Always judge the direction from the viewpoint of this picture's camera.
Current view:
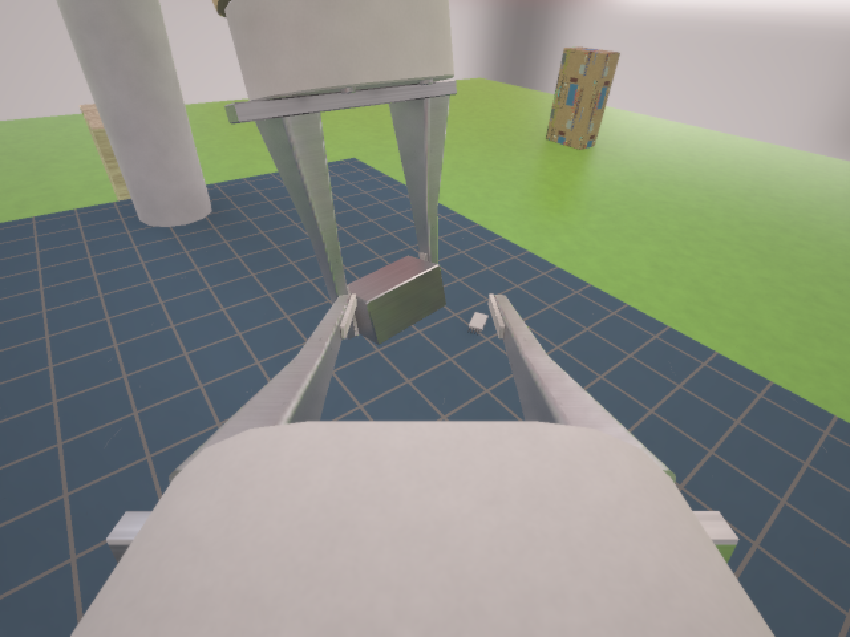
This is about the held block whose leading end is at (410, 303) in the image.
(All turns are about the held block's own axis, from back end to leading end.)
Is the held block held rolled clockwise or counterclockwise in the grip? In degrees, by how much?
Counterclockwise, 4 degrees
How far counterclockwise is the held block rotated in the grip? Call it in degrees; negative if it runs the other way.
+4
